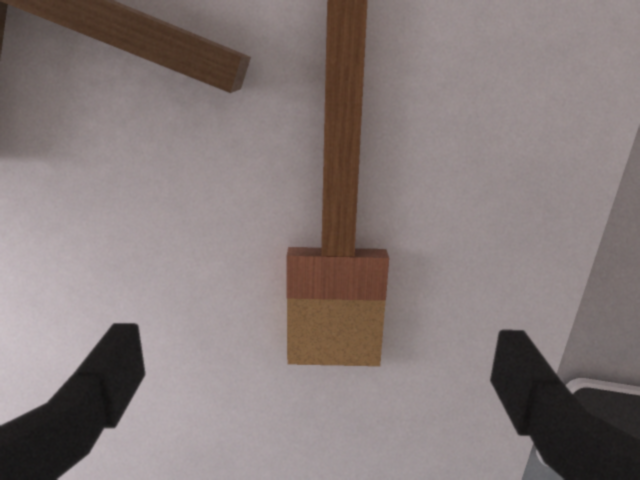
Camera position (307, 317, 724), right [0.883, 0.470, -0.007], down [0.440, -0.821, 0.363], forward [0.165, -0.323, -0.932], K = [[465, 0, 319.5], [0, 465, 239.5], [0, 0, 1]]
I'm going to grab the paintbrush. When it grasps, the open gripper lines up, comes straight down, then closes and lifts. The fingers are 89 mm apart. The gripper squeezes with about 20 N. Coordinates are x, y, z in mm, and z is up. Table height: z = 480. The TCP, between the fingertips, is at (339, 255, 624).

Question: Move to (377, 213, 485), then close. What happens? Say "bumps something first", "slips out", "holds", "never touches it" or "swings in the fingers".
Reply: holds

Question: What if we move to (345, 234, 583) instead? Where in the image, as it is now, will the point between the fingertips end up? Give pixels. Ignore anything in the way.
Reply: (306, 334)

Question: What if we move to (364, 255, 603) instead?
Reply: (390, 344)
